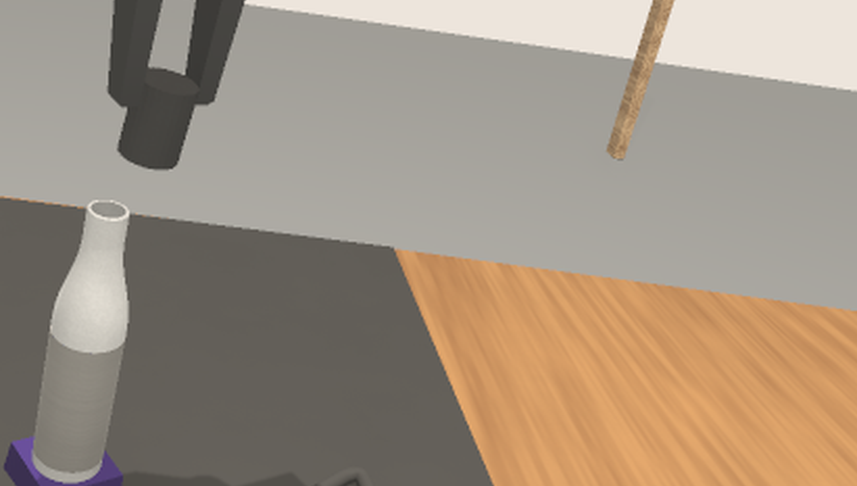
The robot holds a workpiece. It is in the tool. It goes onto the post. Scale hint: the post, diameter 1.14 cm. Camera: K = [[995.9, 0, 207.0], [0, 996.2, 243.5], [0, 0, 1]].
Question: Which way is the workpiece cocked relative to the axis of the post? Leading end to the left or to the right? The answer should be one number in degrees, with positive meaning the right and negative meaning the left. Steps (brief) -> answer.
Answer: Leading end at (147, 155)
20 mm back along its center line: (167, 83)
If it were straight, that would be at (161, 81)
The difference has a component of 6.9 px to the right
At about 4.1 px/mm, that's 6.9 / 4.1 = 1.7 mm
Its tail end leans asin(1.7 / 20) = 5° that way, so its leading end points to the left
So: -5

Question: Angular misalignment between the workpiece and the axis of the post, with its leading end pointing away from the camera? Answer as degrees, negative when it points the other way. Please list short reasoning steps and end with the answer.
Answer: Leading end at (147, 155)
20 mm back along its center line: (167, 83)
If it were straight, that would be at (161, 81)
The difference has a component of 0.3 px nearer to the camera
At about 1.38 px/mm, that's 0.3 / 1.38 = 0.2 mm
Its tail end leans asin(0.2 / 20) = 1° that way, so its leading end points further from the camera
So: 1

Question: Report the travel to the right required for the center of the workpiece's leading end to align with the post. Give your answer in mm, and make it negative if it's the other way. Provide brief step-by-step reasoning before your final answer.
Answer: Leading end at (147, 155), post at (108, 209)
Gap along the axis ≈ 19.3 mm
Pushed straight on, it lands at (135, 221)
Its miss has a component of 28.6 px to the right
Scale that way ≈ 3.79 px/mm
Offset = 28.6 / 3.79 = 7.5 mm
So: -7.5
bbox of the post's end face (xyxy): [87, 199, 129, 219]
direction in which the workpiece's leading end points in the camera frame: [-0.28, 0.84, 0.47]
